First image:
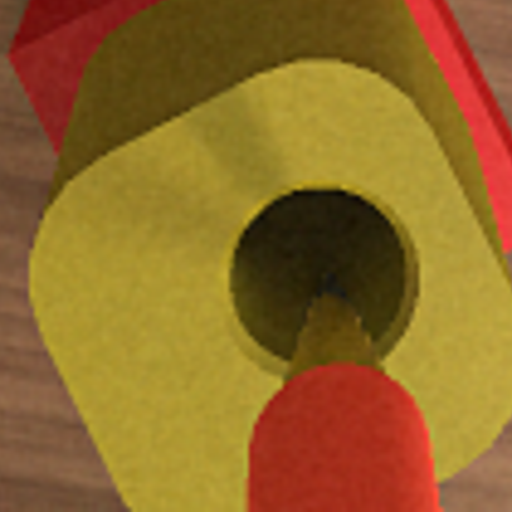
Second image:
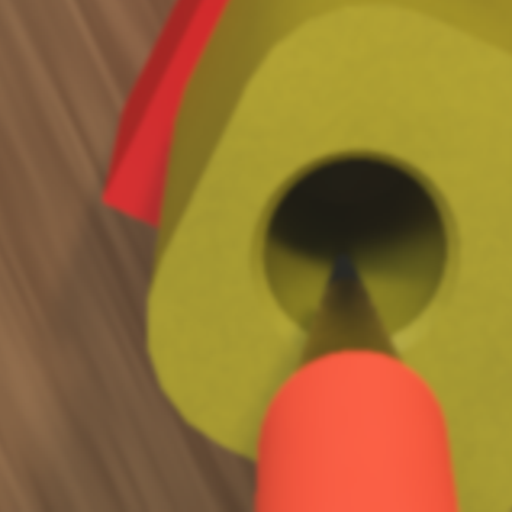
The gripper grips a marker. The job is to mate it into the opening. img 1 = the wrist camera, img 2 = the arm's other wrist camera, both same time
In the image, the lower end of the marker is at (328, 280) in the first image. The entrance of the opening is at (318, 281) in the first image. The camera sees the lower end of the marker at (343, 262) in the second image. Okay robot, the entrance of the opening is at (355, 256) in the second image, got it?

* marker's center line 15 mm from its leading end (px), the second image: (348, 357)
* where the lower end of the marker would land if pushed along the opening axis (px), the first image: (328, 272)

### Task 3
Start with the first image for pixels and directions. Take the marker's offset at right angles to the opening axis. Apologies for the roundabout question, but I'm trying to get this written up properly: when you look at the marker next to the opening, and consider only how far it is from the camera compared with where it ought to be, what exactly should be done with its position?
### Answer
Move it farther from the camera

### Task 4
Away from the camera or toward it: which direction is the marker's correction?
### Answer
Away from the camera.
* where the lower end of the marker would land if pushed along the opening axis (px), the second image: (342, 254)
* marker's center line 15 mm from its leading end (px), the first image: (334, 370)
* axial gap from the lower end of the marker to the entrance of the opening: 1.4 mm

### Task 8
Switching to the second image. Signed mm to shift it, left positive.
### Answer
-1.0 mm

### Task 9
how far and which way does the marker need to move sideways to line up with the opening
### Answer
1.0 mm right
